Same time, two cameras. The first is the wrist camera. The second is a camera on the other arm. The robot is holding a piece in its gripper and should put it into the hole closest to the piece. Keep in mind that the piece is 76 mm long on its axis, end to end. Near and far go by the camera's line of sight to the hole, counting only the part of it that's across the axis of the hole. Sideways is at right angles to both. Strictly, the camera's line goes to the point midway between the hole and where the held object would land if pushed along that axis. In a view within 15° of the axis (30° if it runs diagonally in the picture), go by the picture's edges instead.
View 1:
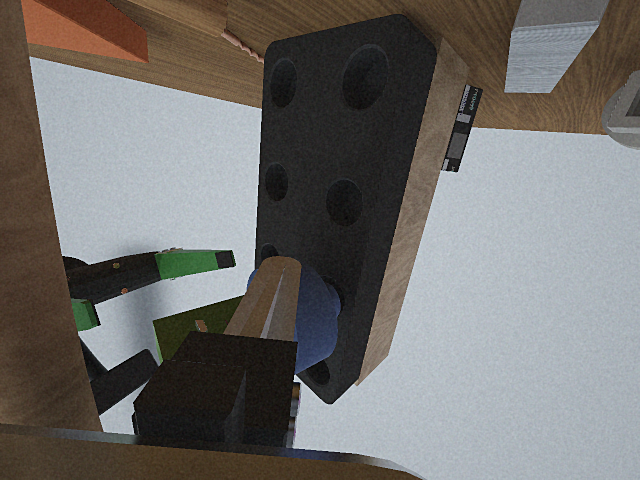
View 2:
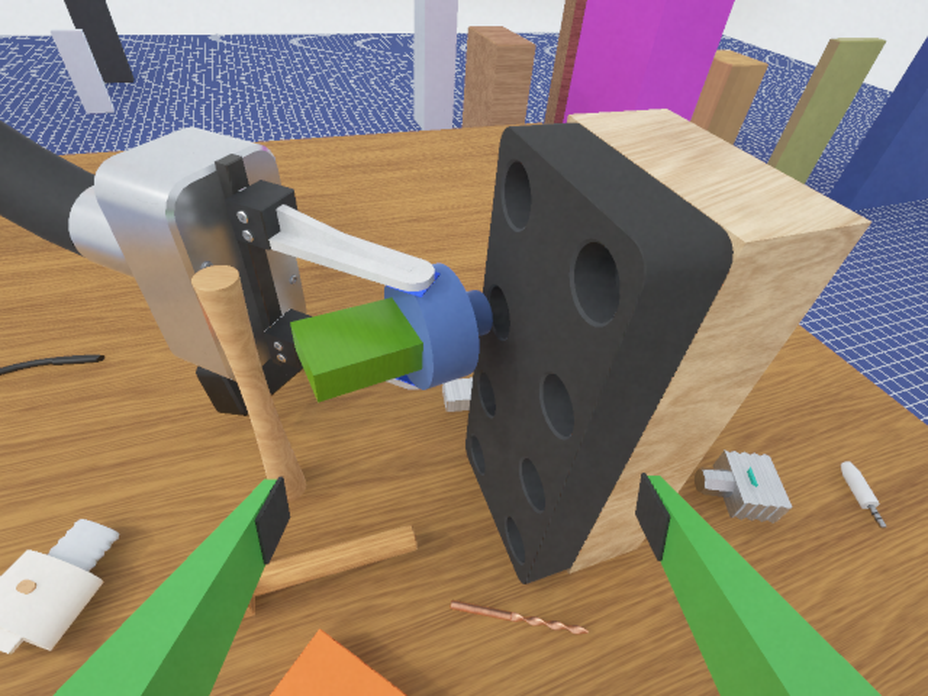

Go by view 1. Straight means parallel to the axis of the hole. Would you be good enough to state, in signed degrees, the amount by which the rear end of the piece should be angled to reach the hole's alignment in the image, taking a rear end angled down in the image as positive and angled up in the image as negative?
+6°

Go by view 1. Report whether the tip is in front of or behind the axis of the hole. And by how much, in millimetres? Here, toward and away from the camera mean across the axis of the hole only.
5 mm in front

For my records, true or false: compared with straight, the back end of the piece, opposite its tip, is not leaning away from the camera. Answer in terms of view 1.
False
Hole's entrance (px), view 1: [327, 296]
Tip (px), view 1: [328, 300]
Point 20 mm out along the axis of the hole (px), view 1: [300, 309]
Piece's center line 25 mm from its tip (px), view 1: [287, 315]
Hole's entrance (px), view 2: [497, 312]
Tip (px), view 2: [481, 311]
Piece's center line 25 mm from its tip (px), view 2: [429, 326]
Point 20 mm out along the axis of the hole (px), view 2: [453, 320]
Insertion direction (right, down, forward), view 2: [0.94, -0.19, 0.29]
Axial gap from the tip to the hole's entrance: 5 mm
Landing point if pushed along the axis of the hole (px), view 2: [492, 309]
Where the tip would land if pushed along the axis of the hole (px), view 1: [334, 296]
